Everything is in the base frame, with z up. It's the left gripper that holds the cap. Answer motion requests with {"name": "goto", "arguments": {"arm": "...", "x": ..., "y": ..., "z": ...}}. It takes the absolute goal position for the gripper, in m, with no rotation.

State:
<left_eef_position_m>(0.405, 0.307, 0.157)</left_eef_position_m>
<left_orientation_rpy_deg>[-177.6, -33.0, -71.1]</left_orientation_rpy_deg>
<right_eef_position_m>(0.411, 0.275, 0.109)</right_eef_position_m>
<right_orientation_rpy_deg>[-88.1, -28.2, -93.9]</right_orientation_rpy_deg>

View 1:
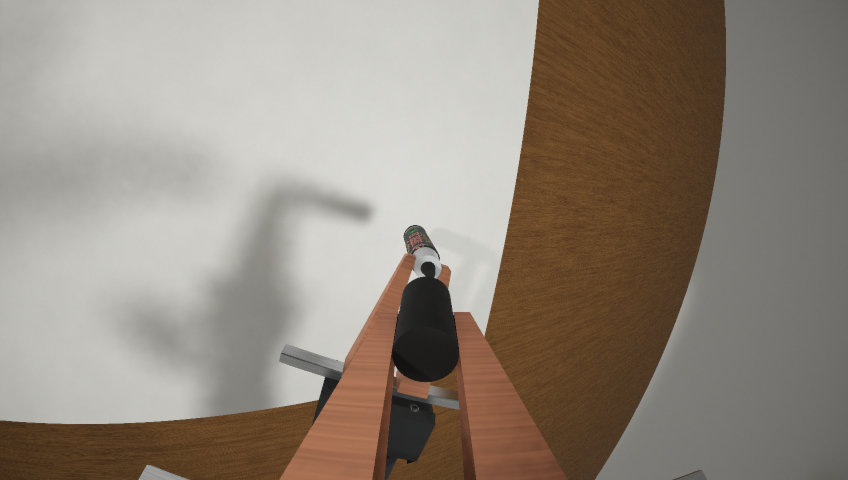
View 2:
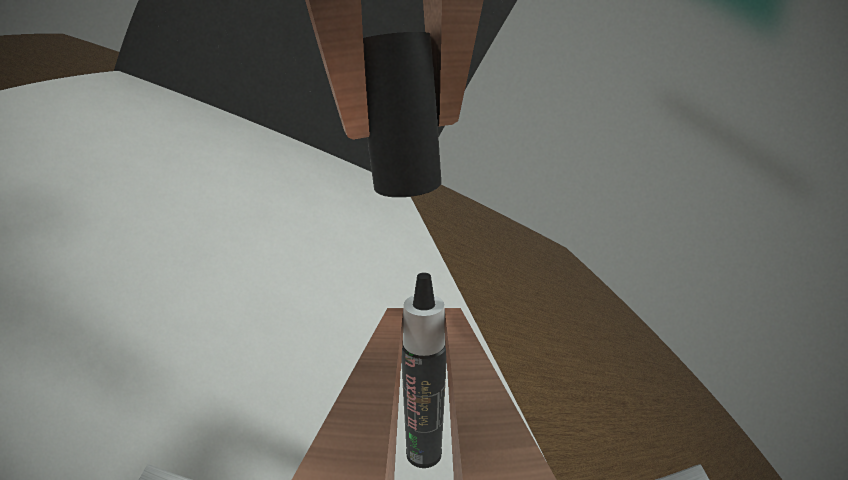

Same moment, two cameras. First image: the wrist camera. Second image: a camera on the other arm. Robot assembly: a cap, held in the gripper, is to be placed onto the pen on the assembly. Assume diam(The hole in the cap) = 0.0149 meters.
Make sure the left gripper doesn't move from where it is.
{"name": "goto", "arguments": {"arm": "left", "x": 0.405, "y": 0.307, "z": 0.157}}
